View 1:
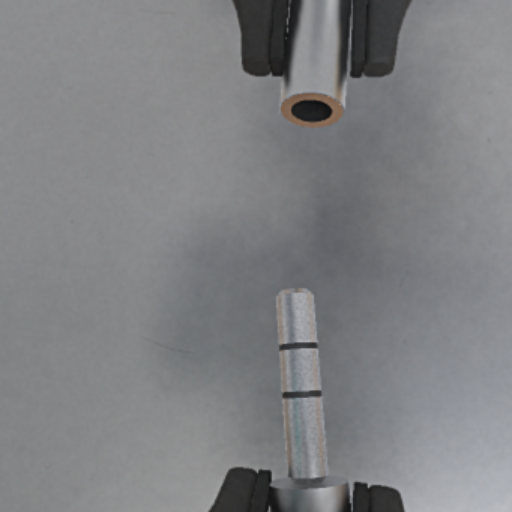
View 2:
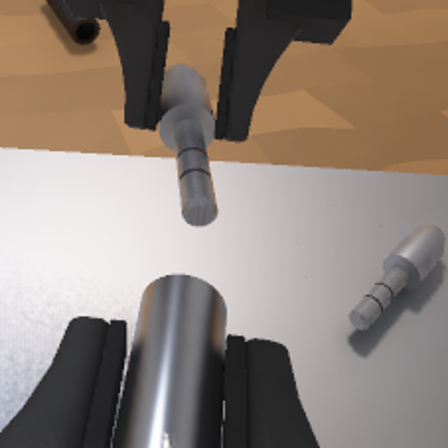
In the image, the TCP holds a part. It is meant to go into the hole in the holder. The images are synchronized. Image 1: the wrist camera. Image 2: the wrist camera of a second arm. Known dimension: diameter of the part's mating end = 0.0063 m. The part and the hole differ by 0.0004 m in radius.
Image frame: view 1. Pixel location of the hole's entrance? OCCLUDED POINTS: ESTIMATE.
(311, 111)

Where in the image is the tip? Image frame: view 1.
(294, 290)

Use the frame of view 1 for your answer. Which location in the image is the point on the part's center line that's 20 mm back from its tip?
(303, 413)

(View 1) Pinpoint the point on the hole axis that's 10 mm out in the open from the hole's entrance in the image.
(307, 164)

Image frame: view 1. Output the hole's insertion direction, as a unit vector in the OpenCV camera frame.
[0.10, -0.96, 0.26]

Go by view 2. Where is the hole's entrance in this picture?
(183, 308)

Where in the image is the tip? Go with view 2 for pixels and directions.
(200, 215)

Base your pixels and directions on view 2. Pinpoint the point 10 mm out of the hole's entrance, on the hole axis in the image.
(189, 256)

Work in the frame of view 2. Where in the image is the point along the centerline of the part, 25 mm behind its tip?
(189, 141)

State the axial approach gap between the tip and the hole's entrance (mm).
29.7

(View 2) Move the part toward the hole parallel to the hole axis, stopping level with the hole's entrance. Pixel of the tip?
(185, 353)

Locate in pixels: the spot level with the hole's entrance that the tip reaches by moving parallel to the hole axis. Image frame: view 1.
(307, 133)

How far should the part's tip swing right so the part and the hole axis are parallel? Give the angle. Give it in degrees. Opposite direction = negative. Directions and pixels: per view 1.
9

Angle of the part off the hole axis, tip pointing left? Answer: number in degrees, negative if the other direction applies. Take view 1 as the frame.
9

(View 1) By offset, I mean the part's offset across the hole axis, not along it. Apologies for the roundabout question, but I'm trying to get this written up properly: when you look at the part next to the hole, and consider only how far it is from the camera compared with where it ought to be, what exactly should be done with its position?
Move it closer to the camera

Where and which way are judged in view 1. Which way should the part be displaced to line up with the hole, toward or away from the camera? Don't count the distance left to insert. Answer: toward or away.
toward

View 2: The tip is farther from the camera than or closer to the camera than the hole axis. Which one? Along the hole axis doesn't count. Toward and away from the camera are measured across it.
Farther

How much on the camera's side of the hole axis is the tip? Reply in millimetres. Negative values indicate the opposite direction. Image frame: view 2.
-7.6
